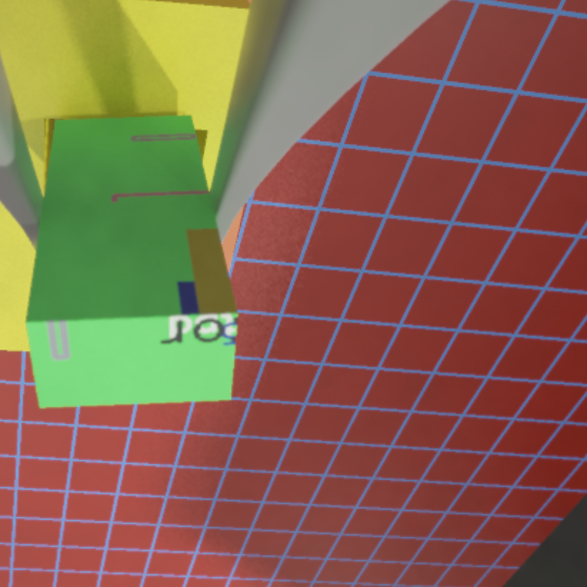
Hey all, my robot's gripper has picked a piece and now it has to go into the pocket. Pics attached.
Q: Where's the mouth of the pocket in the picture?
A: [122, 173]
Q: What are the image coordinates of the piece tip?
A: [124, 153]
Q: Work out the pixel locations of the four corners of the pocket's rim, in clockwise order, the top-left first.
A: [44, 118], [208, 130], [192, 222], [43, 212]
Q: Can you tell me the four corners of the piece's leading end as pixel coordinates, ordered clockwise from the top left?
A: [55, 119], [191, 114], [189, 185], [62, 190]
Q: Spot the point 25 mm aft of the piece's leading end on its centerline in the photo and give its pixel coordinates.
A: [127, 207]
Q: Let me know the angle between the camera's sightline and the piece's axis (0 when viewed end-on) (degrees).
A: 27.6
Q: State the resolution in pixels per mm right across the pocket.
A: 3.9
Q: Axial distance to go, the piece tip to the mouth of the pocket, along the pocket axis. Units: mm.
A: 2.8 mm
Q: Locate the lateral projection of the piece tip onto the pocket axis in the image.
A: [122, 178]
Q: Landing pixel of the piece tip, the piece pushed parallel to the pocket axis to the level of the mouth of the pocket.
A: [124, 148]
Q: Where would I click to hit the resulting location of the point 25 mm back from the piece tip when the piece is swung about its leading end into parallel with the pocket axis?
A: [127, 207]
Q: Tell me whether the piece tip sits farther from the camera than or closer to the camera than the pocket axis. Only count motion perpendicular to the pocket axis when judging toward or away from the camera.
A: Closer
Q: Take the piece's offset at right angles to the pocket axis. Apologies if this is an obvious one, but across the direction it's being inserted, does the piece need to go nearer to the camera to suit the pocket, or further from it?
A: further
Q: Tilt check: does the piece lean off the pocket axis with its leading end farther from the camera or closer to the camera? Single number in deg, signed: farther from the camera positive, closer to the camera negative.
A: 0.0
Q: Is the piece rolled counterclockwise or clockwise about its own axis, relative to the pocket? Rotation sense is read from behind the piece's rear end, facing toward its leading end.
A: Counterclockwise
